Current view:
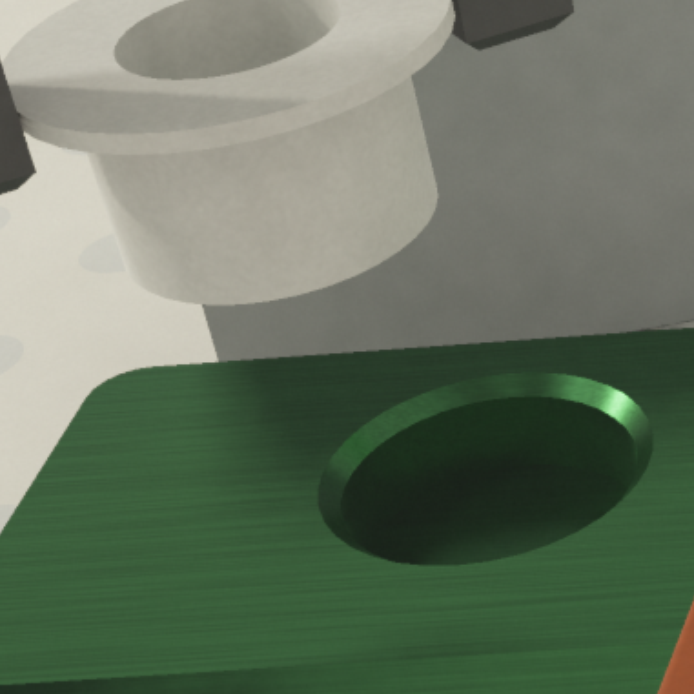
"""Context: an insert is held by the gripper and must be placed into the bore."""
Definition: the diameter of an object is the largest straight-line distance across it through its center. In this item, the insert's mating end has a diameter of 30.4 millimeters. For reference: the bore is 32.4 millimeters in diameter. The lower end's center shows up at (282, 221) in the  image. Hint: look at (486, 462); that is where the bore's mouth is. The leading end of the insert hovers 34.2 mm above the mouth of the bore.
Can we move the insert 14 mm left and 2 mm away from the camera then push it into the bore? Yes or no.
No. That move goes the wrong way. Swing the insert's back end 2.0° away from the camera, pivoting on its lower end. Move the insert 14 mm right and 2 mm away from the camera. Then slide it straight in.
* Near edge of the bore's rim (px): (511, 544)
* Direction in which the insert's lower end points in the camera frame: [0.09, 0.84, 0.53]
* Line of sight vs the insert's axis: 63.0°
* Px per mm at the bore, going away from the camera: 5.0
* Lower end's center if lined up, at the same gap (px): (424, 182)
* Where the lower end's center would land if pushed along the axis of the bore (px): (357, 504)
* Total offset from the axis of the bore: 14 mm
